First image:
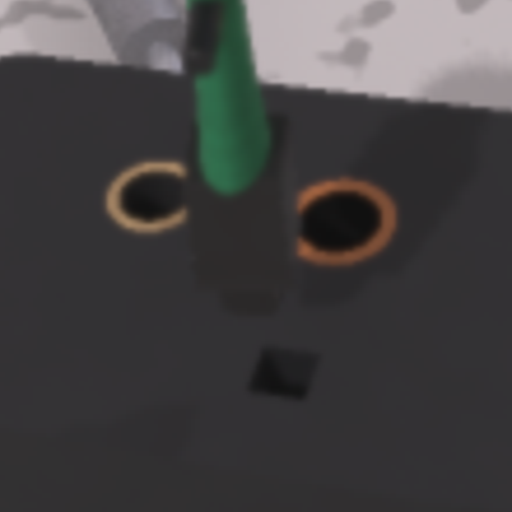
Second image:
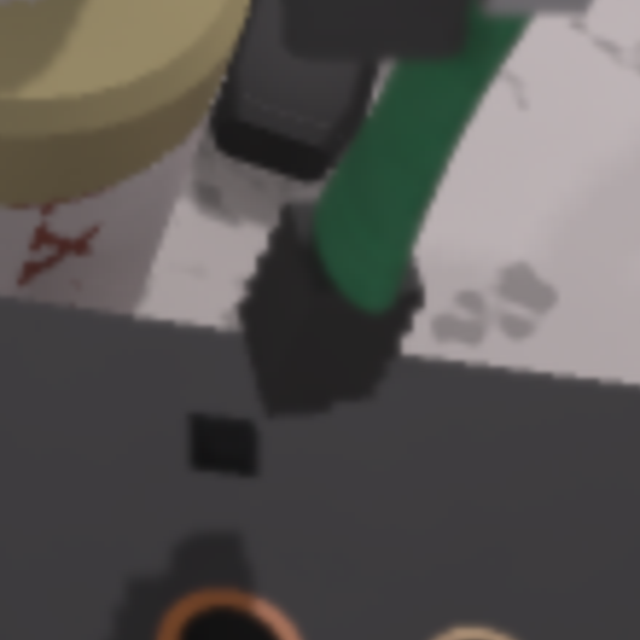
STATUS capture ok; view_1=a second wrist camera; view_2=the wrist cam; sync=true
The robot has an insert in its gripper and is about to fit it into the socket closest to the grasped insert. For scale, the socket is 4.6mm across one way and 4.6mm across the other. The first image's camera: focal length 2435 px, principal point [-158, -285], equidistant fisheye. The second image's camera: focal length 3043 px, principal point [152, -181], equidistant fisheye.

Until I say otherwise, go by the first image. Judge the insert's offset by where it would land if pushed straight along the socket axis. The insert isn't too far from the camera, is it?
Yes, it is.
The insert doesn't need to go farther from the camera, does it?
No, it doesn't.
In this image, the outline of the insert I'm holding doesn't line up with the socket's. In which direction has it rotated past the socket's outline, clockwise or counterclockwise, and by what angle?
Counterclockwise, 12°.
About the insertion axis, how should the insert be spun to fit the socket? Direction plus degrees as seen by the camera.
CW 12°
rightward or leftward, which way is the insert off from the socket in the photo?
leftward
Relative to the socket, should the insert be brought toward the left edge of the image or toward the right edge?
It should be brought toward the right edge.
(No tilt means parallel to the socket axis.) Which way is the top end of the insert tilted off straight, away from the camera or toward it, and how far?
Away from the camera, 3 degrees
